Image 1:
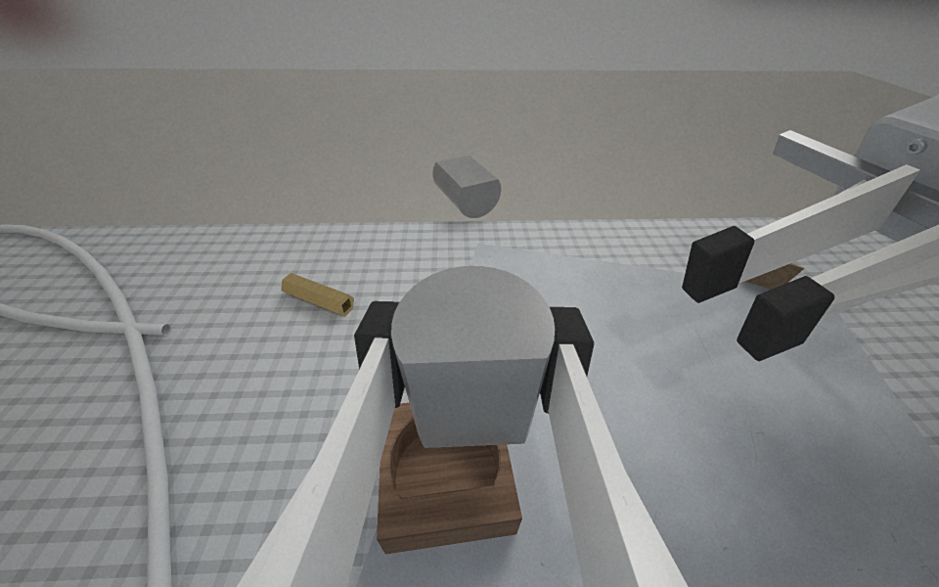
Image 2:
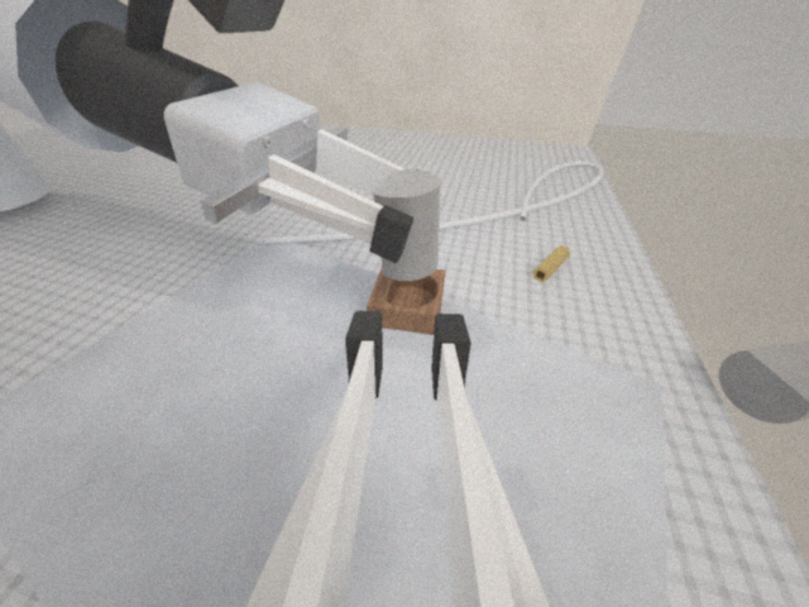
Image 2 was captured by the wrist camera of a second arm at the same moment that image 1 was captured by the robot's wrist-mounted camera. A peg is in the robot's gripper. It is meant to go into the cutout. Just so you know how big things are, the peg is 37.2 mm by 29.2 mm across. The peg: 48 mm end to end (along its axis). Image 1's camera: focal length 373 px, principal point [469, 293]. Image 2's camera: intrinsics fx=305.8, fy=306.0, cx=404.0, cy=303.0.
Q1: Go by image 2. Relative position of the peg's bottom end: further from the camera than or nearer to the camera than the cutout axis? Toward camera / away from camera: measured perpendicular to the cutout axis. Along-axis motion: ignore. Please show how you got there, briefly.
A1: Image 2: lower end at [407, 261], cutout at [408, 286]
Image 1: lower end at [473, 412], cutout at [444, 455]
Let g be the gap along the axis, d the offset away from image 2's camera, and s the offset to the right in image 2
s ≈ -1.1 mm
In image 2 it looks 15.1 mm out along the axis: 0.75 g + 0.66 d = 15.1
In image 1 it looks 10.2 mm across the axis (right is positive): -0.99 d - 0.16 s = 10.2
Solving: g = 29.0 mm, d = -10.1 mm
So: Nearer
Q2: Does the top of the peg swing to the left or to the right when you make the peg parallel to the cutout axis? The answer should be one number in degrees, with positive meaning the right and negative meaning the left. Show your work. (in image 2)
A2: Lower end at [407, 261]
30 mm back along its center line: [405, 215]
If it were straight, that would be at [408, 216]
The difference has a component of 3.5 px to the left
At about 1.86 px/mm, that's 3.5 / 1.86 = 1.9 mm
Its top leans asin(1.9 / 30) = 4° that way, so its lower end points to the right
So: +4
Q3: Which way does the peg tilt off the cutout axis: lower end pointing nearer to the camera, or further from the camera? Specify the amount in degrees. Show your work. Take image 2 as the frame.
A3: Lower end at [407, 261]
30 mm back along its center line: [405, 215]
If it were straight, that would be at [408, 216]
The difference has a component of 1.1 px further from the camera
At about 0.92 px/mm, that's 1.1 / 0.92 = 1.2 mm
Its top leans asin(1.2 / 30) = 2° that way, so its lower end points nearer to the camera
So: Nearer, 2 degrees
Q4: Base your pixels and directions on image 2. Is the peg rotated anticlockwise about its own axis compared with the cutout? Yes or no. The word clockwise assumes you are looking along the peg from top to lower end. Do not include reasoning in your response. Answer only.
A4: No
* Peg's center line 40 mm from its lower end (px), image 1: [472, 340]
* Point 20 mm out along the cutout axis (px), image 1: [443, 430]
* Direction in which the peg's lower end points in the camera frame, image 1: [0.01, 0.68, 0.74]
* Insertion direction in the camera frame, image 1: [-0.01, 0.73, 0.69]
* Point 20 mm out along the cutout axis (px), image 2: [409, 263]
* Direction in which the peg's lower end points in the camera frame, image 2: [0.05, 0.74, 0.67]
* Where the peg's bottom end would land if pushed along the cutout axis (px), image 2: [407, 296]
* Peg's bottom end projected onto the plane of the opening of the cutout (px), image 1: [471, 451]
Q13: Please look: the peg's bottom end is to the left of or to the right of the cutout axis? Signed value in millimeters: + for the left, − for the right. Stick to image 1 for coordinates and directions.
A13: -10.1
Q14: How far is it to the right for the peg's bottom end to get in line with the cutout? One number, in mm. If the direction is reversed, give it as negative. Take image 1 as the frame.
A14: -10.1
